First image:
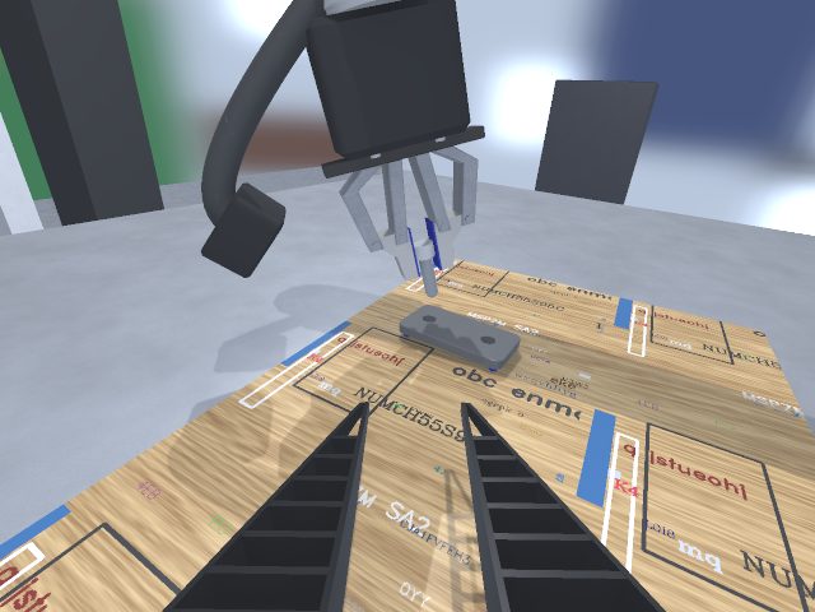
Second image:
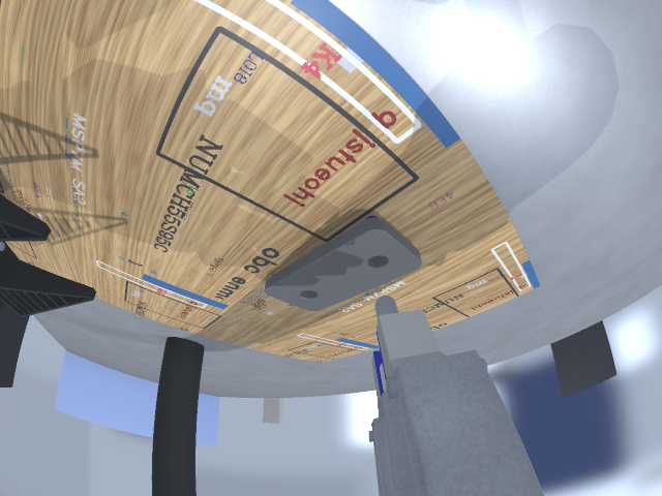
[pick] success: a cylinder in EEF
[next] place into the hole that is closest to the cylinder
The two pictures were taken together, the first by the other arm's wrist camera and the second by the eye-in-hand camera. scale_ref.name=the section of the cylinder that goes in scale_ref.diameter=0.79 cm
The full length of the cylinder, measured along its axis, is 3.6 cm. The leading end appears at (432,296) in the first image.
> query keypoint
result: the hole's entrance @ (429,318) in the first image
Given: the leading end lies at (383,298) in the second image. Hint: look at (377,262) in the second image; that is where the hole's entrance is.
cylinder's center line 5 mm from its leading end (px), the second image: (386,308)
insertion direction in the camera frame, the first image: [-0.05, 0.89, 0.45]
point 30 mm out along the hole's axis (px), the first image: (433,275)
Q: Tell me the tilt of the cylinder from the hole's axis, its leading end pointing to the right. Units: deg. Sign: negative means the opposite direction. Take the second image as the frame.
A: -5.8
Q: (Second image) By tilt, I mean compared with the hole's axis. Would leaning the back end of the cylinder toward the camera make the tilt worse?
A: Yes
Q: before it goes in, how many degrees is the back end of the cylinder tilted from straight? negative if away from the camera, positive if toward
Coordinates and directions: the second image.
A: +13.8°
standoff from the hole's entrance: 15.2 mm
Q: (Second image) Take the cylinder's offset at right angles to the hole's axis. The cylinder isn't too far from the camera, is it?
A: Yes, it is.
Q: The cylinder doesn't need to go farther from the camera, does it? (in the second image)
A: No, it doesn't.
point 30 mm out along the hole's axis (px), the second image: (386,335)
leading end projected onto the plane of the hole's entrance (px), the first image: (430,317)
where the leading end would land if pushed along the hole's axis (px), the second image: (379,264)
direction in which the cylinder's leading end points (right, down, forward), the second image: [-0.06, -0.64, 0.76]
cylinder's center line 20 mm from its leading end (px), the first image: (426,267)
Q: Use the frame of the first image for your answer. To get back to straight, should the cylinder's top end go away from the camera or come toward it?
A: Away
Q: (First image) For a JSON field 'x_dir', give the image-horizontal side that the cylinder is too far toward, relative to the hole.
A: right
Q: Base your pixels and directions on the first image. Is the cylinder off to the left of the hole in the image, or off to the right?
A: It's off to the right.
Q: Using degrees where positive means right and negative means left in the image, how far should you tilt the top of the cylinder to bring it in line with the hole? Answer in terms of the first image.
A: 14.8°
